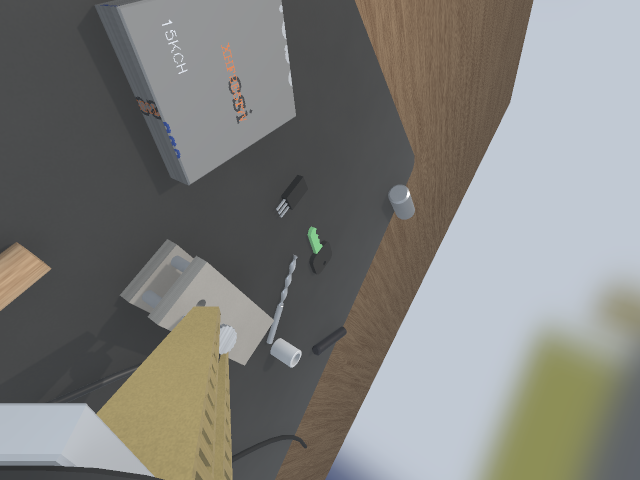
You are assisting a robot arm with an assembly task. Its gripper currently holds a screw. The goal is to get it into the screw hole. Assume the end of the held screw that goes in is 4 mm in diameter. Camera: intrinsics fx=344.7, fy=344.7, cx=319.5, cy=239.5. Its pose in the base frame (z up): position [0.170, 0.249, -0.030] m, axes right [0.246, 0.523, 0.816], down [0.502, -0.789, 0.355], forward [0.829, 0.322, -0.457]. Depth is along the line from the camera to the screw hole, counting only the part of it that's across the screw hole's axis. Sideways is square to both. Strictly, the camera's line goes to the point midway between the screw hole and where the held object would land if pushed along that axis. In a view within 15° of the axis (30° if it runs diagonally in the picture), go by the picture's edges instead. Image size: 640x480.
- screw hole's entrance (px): [200, 305]
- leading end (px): [185, 319]
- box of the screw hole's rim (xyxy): [195, 299, 205, 310]
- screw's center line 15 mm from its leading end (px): [203, 328]
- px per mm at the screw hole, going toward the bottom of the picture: 2.6
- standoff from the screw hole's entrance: 0.8 mm
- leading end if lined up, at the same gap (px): [202, 306]
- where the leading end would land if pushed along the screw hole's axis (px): [184, 318]
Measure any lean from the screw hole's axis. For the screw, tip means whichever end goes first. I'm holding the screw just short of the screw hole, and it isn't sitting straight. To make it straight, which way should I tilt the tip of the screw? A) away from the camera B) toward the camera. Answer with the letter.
B
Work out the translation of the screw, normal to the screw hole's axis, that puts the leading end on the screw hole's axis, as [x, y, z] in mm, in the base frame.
[3.3, 7.4, 0.0]
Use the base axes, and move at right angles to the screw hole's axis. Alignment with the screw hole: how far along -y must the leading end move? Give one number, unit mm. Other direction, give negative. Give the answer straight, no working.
-7.4
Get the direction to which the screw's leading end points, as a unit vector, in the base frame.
[0.37, -0.09, -0.92]
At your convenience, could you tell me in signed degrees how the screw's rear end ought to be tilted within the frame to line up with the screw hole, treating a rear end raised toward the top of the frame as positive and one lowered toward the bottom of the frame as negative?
-4°
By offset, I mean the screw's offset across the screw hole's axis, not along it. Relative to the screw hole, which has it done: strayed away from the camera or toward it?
toward
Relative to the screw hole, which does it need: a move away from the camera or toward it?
away
